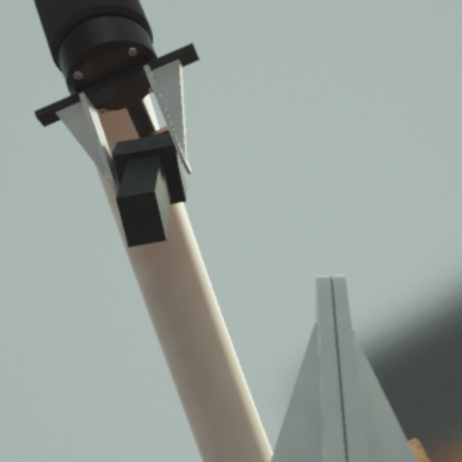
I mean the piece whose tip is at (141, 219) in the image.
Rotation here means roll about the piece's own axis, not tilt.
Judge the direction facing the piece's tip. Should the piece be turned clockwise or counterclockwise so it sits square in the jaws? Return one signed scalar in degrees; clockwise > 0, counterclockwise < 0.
-13
